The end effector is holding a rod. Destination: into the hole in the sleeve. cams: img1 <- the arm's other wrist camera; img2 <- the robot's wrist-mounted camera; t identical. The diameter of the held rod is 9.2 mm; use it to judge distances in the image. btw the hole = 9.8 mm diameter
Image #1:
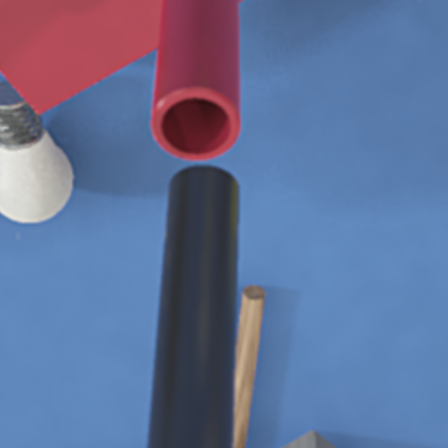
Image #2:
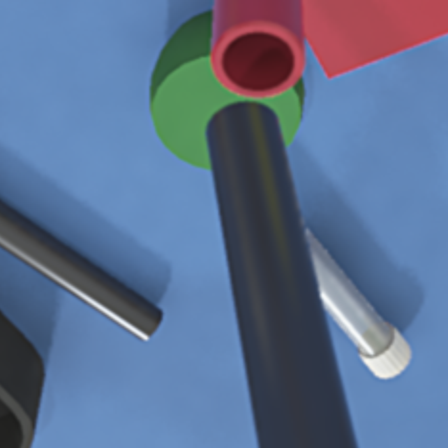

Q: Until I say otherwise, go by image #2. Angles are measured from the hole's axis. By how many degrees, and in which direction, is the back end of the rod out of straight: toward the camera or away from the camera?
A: 2°, away from the camera
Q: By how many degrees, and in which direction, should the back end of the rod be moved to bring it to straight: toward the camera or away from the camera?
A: 2°, toward the camera
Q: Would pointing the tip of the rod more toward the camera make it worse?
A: Yes
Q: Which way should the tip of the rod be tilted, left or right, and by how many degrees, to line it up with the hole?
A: Right, 8 degrees
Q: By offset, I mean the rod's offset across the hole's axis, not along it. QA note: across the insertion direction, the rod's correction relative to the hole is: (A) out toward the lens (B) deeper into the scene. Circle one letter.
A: B
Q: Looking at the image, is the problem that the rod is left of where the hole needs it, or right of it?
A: It's left of it.
